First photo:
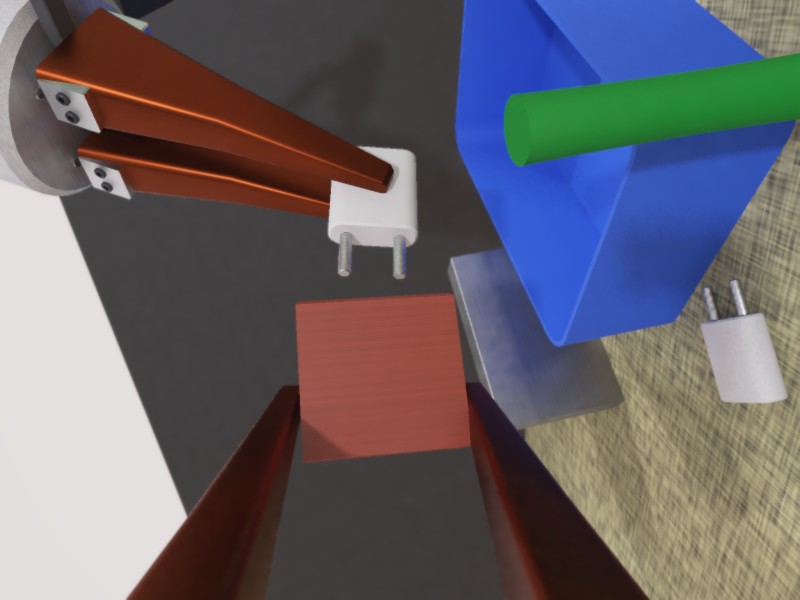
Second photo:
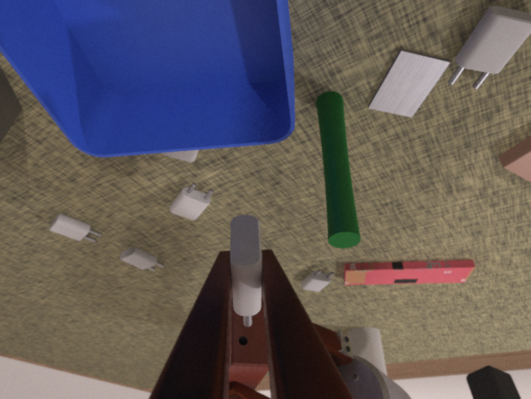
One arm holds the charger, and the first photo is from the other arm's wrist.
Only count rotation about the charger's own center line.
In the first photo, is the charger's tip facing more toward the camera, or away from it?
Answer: Toward
